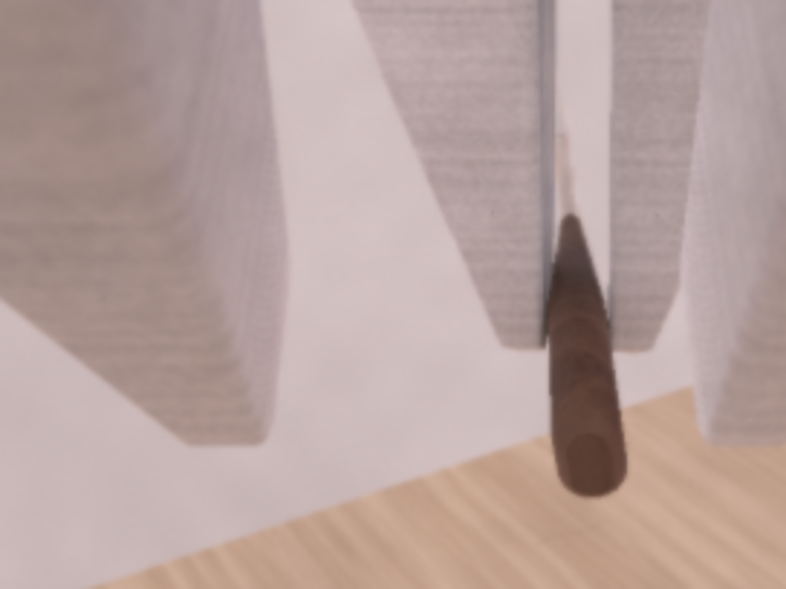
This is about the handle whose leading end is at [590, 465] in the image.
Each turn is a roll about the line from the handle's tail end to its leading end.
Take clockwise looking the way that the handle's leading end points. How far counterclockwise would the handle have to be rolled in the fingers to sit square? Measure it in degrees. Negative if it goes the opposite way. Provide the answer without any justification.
9
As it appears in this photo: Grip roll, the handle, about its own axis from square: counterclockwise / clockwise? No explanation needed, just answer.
counterclockwise
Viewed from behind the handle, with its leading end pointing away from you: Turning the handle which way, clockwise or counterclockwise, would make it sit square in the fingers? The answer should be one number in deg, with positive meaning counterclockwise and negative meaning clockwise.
9
